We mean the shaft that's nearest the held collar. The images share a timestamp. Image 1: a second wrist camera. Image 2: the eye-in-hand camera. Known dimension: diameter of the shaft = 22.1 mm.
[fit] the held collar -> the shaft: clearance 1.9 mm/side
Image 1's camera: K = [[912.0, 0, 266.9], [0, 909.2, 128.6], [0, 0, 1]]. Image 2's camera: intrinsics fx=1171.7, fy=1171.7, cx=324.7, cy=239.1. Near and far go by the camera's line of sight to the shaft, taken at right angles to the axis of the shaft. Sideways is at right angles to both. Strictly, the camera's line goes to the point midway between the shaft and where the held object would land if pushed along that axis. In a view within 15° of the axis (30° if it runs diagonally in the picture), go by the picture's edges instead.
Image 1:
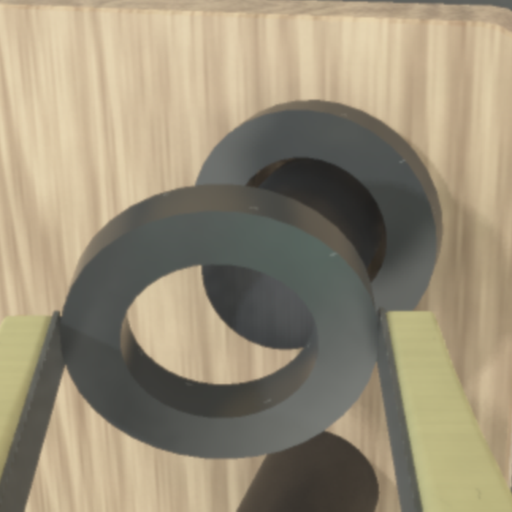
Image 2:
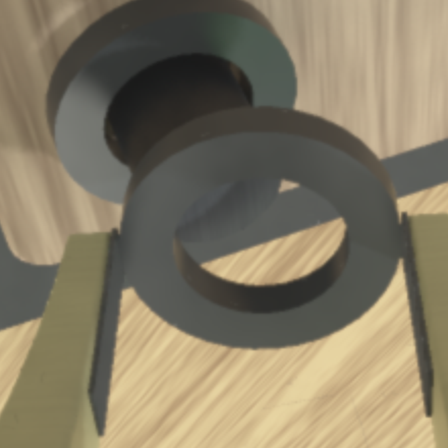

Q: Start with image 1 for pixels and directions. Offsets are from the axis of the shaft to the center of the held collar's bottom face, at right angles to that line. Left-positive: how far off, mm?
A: 2.9 mm
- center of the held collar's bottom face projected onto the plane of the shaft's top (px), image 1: (244, 283)
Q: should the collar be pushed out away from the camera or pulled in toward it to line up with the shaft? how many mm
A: pulled in toward the camera, 3.2 mm
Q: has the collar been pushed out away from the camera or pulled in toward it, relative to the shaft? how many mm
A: pushed out away from the camera, 3.2 mm
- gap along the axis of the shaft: 9.1 mm
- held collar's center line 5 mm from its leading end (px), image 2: (261, 242)
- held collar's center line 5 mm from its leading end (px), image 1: (220, 336)
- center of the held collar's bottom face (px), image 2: (261, 220)
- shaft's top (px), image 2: (216, 192)
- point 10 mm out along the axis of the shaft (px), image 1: (248, 313)
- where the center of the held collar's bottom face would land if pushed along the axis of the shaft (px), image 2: (241, 180)
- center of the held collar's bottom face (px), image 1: (221, 312)
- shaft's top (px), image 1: (272, 281)
